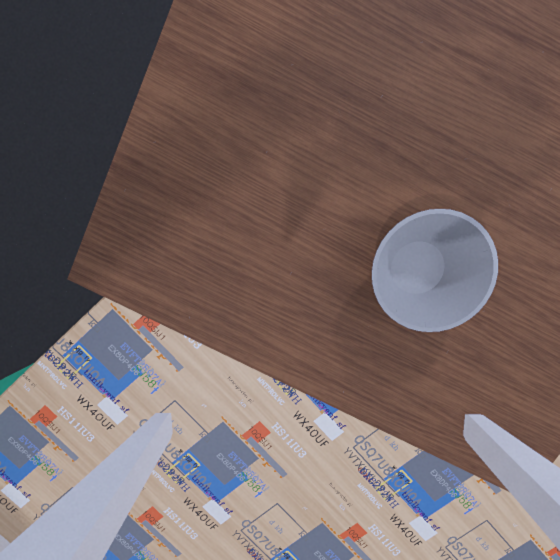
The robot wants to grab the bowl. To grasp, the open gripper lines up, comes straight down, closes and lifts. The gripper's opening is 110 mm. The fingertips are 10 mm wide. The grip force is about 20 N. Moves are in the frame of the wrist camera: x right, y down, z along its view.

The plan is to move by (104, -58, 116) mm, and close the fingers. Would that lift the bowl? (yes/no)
no
